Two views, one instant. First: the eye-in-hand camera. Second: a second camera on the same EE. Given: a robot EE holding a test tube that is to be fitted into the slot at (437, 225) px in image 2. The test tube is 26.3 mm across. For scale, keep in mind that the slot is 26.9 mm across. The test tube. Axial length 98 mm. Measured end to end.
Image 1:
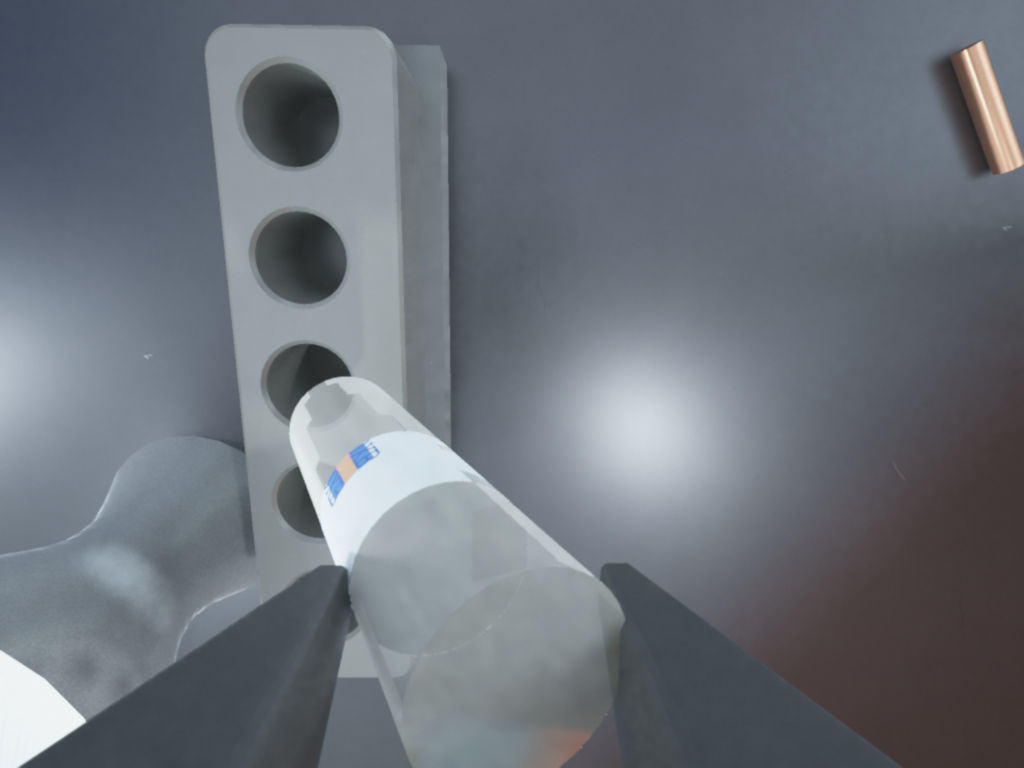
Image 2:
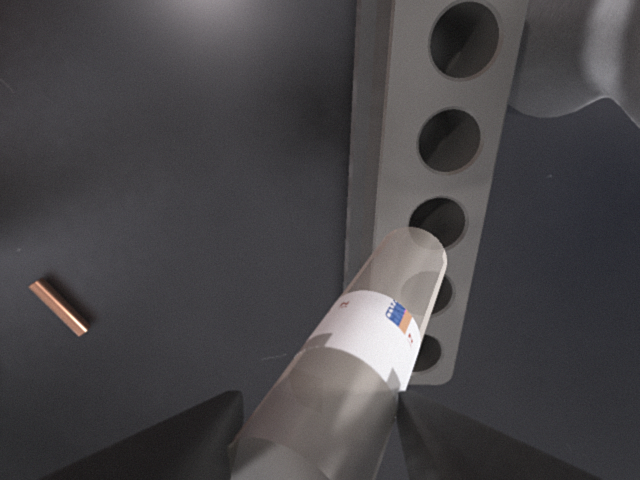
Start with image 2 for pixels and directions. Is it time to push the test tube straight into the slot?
No. Swing the test tube's back end 25 degrees right, pivoting on its tip. Move the test tube 20.2 mm right and 0.9 mm down in the image. Then push it straight in.
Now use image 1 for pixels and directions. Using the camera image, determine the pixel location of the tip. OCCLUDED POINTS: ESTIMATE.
x=344, y=427
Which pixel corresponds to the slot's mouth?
x=308, y=387
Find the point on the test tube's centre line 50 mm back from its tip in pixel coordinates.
x=399, y=504
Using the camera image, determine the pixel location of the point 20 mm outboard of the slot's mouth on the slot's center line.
x=285, y=406
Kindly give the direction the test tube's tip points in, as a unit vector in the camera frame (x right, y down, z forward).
[-0.43, -0.20, 0.88]
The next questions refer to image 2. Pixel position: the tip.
x=411, y=257
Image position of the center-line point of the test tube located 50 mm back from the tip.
x=371, y=333
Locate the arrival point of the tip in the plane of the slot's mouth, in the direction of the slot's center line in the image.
x=395, y=223
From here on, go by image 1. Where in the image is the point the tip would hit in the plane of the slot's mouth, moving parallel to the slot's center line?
x=374, y=389
